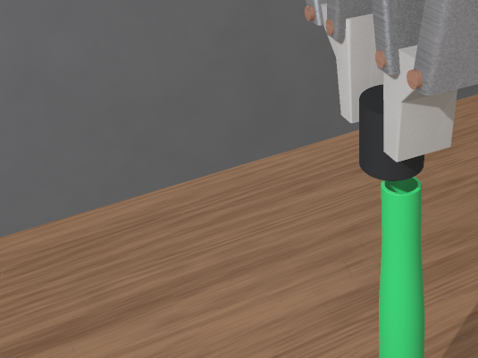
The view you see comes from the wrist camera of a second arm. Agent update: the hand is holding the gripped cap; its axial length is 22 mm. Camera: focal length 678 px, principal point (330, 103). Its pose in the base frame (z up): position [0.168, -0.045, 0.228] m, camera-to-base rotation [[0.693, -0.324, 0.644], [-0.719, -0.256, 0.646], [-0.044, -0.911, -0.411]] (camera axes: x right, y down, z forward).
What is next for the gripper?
Tilt the gripped cap's back end 4° further from the camera, pivoting on its lower end. Shift the gripped cap 3.0 mm to the right and 2.1 mm further from the camera. Then push it straight on.

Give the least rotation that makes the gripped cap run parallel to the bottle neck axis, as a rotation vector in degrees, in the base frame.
[-4, 2, 0]

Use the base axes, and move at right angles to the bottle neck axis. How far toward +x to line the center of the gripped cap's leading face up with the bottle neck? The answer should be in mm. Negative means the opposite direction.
3.5

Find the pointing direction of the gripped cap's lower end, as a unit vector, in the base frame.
[0.03, 0.07, -1.00]

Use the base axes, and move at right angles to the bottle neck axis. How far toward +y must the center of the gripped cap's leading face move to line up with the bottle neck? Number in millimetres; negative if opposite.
-1.0

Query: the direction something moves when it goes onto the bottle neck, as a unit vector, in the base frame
[0.00, 0.00, -1.00]
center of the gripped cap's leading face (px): (391, 163)
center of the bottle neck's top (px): (401, 184)
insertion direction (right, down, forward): [0.04, 0.91, 0.41]
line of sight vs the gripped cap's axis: 57°
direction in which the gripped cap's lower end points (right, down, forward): [0.02, 0.88, 0.47]
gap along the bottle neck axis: 8.4 mm
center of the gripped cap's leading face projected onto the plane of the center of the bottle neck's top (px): (391, 187)
